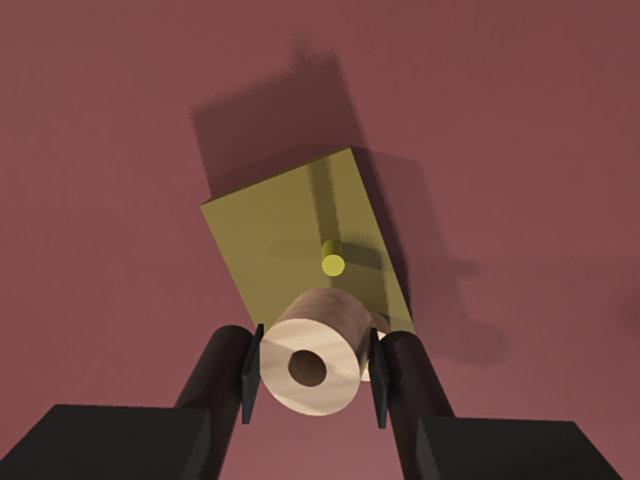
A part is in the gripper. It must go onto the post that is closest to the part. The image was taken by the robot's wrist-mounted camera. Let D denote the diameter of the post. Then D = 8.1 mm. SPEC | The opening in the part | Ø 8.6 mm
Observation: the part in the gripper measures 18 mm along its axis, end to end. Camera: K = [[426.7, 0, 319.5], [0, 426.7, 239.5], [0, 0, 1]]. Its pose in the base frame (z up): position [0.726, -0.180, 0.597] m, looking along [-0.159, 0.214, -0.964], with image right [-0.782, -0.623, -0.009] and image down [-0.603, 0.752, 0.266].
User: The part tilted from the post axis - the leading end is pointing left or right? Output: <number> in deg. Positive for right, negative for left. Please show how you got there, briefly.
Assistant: Leading end at (330, 329)
10 mm back along its center line: (318, 349)
If it were straight, that would be at (330, 350)
The difference has a component of 12.6 px left
At about 4.49 px/mm, that's 12.6 / 4.49 = 2.8 mm
Its rear end leans asin(2.8 / 10) = 16° that way, so its leading end points right
=> 16
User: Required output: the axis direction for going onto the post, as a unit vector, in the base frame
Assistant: [0.00, 0.00, -1.00]
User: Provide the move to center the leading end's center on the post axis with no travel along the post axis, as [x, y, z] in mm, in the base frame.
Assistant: [-2.1, -0.4, 0.0]
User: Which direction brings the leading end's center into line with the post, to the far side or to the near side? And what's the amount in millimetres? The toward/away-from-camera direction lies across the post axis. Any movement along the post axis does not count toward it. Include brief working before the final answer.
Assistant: Leading end at (330, 329), post at (333, 265)
Gap along the axis ≈ 51.3 mm
Pushed straight on, it lands at (328, 262)
Its miss has a component of 2.9 px to the near side
Scale that way ≈ 2.63 px/mm
Offset = 2.9 / 2.63 = 1.1 mm
=> 1.1 mm to the far side
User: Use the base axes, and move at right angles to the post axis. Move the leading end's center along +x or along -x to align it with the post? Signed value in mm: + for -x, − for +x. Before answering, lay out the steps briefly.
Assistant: Move right ≈ 1.8 mm, along [-0.75, -0.66, 0.00]
Move to the far side ≈ 1.1 mm, along [-0.66, 0.75, 0.00]
x: 1.8 × -0.75 + 1.1 × -0.66 = -2.1 mm
=> 2.1
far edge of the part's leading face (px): (331, 369)
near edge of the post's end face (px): (332, 254)
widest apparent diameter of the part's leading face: 91 px
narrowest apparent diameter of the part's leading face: 78 px
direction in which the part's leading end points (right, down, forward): [0.29, -0.26, 0.92]
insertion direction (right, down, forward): [0.01, -0.27, 0.96]
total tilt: 16°
